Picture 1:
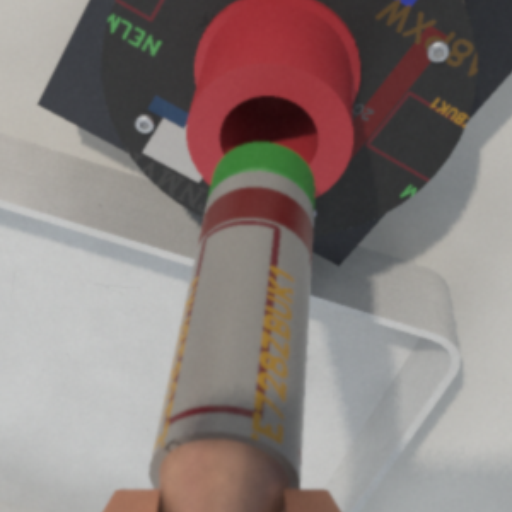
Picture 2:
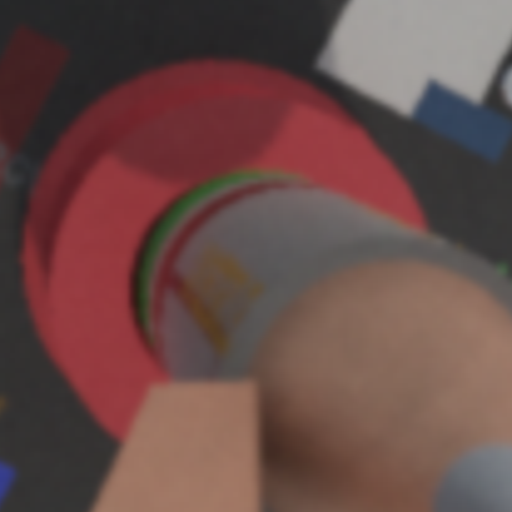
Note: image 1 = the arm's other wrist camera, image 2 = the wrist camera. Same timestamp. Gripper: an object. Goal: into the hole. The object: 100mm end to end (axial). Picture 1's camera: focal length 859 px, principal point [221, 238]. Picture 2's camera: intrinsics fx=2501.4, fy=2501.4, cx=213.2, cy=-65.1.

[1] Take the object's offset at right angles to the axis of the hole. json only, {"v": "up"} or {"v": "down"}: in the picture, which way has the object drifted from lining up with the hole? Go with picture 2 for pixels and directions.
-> {"v": "up"}
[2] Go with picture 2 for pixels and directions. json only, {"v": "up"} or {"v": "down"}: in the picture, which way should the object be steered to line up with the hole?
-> {"v": "down"}
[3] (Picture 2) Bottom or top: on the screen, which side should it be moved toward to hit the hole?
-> bottom
